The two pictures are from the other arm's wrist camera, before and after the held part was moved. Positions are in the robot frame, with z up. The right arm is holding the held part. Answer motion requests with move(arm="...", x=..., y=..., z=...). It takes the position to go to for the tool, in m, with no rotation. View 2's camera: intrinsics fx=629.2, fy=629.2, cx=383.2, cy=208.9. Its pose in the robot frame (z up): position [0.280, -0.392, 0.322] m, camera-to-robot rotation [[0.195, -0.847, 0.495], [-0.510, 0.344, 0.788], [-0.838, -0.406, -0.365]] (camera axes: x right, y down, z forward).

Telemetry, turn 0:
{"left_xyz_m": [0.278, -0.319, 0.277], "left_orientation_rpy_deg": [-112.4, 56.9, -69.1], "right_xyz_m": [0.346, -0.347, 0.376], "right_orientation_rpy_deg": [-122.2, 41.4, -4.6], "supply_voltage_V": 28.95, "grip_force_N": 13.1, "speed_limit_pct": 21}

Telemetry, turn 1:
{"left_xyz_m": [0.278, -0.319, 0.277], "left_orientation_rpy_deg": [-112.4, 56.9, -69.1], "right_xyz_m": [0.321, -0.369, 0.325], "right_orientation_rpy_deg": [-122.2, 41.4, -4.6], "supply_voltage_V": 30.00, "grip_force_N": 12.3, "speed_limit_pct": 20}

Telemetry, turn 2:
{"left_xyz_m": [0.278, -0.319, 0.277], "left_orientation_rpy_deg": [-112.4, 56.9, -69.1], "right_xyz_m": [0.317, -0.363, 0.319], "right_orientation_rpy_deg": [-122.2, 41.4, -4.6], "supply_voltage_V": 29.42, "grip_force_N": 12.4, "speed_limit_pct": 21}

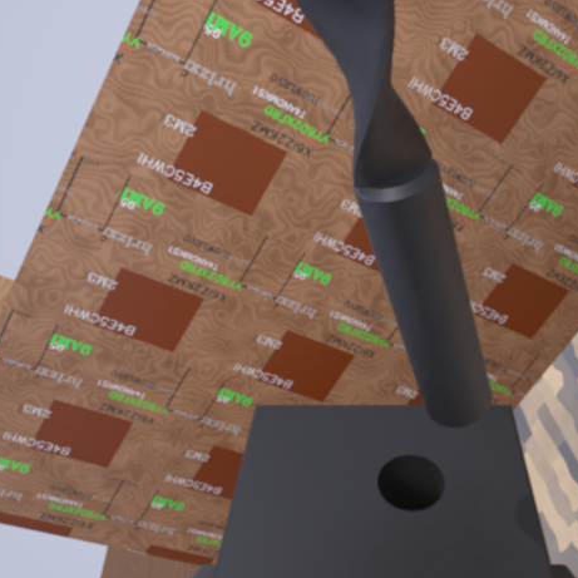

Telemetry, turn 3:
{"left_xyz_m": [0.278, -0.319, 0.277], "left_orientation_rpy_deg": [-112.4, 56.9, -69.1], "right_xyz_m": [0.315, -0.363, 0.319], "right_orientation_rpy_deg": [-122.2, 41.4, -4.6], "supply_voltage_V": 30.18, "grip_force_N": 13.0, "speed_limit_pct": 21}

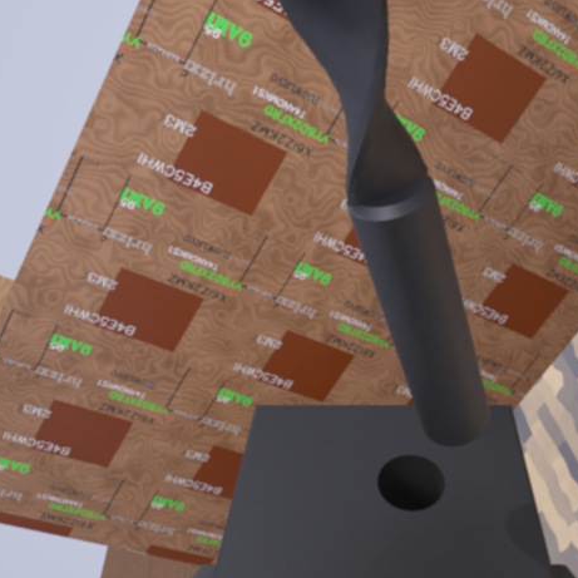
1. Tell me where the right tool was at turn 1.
[0.321, -0.369, 0.325]

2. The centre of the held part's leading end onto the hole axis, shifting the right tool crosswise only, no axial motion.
move(arm="right", x=0.314, y=-0.361, z=0.323)
